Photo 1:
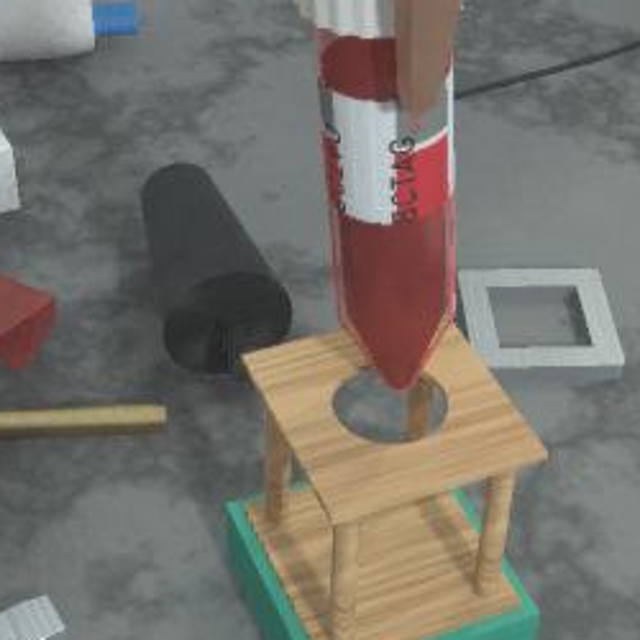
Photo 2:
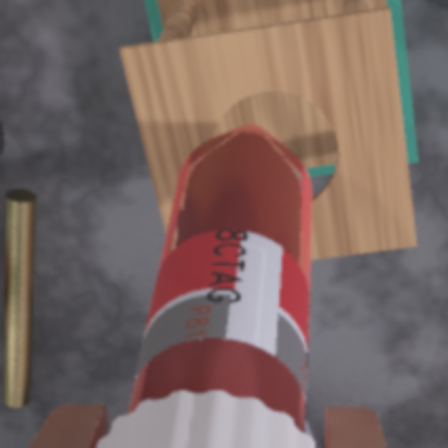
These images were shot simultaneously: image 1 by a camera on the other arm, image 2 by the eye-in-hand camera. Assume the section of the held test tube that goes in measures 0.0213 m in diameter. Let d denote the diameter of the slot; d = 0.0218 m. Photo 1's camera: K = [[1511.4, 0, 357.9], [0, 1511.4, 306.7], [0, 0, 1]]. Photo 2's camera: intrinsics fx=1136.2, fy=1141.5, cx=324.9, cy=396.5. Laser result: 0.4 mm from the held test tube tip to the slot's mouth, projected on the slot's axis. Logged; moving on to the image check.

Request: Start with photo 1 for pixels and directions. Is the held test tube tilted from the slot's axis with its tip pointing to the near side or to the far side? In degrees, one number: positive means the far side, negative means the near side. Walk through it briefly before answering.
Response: If it were straight, the held test tube would be seen about 47° from end-on
It's seen about 45° from end-on
Its back end leans 47 - 45 = 2° to the near side, so its tip points to the far side
Answer: 2
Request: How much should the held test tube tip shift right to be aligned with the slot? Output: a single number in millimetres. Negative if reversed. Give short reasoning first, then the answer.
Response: Tip at [399, 383], slot at [390, 402]
Gap along the axis ≈ 0.4 mm
Pushed straight in, it lands at [399, 385]
Its miss has a component of 7.9 px right
Scale that way ≈ 5.36 px/mm
Offset = 7.9 / 5.36 = 1.5 mm
Answer: -1.5
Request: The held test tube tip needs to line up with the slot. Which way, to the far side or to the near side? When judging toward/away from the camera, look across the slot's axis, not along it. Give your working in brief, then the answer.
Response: Photo 1: tip at [399, 383], slot at [390, 402]
Photo 2: tip at [251, 137], slot at [275, 153]
Let g be the gap along the axis, d the offset away from photo 1's camera, and s the offset to the right in photo 1
s ≈ 1.5 mm
In photo 1 it looks 3.6 mm out along the axis: 0.72 g + 0.7 d = 3.6
In photo 2 it looks -4.3 mm across the axis (right is positive): -0.98 d + 0.22 s = -4.3
Solving: g = 0.4 mm, d = 4.7 mm
Answer: near side
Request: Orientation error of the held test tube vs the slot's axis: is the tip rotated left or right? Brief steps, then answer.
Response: Tip at [399, 383]
50 mm back along its center line: [389, 169]
If it were straight, that would be at [417, 165]
The difference has a component of 27.2 px left
At about 6.03 px/mm, that's 27.2 / 6.03 = 4.5 mm
Its back end leans asin(4.5 / 50) = 5° that way, so its tip points right
Answer: right
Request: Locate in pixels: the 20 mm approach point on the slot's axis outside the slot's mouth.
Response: [396, 321]
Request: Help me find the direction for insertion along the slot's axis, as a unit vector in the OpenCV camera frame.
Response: [-0.04, 0.76, 0.65]
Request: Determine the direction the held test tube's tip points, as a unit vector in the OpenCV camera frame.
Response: [0.05, 0.74, 0.67]
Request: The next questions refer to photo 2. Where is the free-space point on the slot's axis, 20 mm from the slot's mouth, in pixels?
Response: [270, 202]
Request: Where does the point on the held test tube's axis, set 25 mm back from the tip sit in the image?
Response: [242, 213]
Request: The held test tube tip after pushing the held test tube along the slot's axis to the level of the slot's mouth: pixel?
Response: [251, 136]
